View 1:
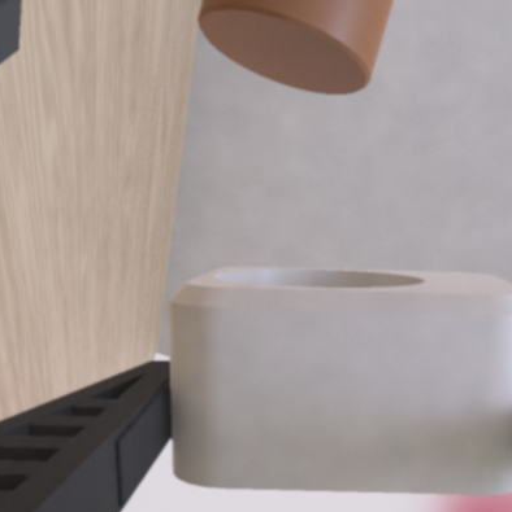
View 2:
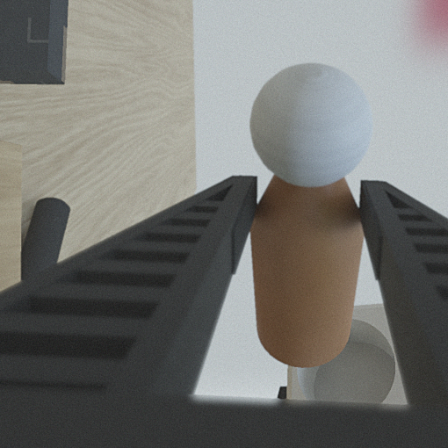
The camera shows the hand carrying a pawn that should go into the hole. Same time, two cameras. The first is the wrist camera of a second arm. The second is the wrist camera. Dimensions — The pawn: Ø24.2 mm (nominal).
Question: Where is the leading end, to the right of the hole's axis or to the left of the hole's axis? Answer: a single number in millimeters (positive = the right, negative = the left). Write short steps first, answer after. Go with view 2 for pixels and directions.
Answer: Leading end at (303,325), hole at (345,366)
Gap along the axis ≈ 29.5 mm
Pushed straight in, it lands at (327,360)
Its miss has a component of 17.9 px to the left
Scale that way ≈ 3.3 px/mm
Offset = 17.9 / 3.3 = 5.4 mm
Answer: -5.4
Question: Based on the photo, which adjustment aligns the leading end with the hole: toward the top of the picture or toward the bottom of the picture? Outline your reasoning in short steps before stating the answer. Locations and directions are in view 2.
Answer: Leading end at (303,325), hole at (345,366)
Gap along the axis ≈ 29.5 mm
Pushed straight in, it lands at (327,360)
Its miss has a component of 7.3 px toward the top of the picture
Scale that way ≈ 3.37 px/mm
Offset = 7.3 / 3.37 = 2.2 mm
Answer: down
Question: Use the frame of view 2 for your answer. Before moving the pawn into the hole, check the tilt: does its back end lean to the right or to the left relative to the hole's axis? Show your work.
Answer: Leading end at (303,325)
50 mm back along its center line: (308,184)
If it were straight, that would be at (237,229)
The difference has a component of 66.3 px to the right
At about 5.09 px/mm, that's 66.3 / 5.09 = 13.0 mm
Its back end leans asin(13.0 / 50) = 15° that way, so its leading end points to the left
Answer: right
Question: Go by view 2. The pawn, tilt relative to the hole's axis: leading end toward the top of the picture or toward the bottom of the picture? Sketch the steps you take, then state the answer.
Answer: Leading end at (303,325)
50 mm back along its center line: (308,184)
If it were straight, that would be at (237,229)
The difference has a component of 42.6 px toward the top of the picture
At about 4.41 px/mm, that's 42.6 / 4.41 = 9.7 mm
Its back end leans asin(9.7 / 50) = 11° that way, so its leading end points toward the bottom of the picture
Answer: down
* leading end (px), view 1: (284,56)
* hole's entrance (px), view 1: (320,277)
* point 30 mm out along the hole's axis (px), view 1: (323,50)
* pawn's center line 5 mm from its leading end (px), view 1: (294,20)
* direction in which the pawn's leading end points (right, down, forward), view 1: [-0.28, 0.96, 0.01]
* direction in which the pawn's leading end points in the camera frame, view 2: [-0.01, 0.72, 0.69]
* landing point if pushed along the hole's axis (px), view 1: (282,275)
